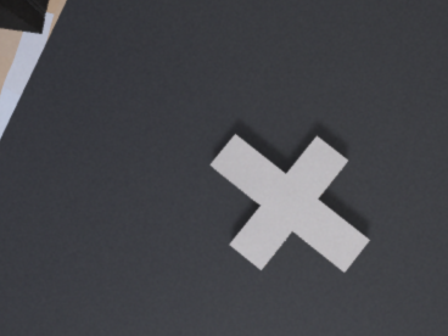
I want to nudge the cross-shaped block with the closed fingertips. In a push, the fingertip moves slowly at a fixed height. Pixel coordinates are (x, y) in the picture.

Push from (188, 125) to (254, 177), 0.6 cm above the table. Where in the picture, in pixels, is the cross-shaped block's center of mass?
(289, 202)

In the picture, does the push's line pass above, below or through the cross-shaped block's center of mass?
Through it

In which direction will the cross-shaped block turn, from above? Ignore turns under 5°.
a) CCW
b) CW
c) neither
c
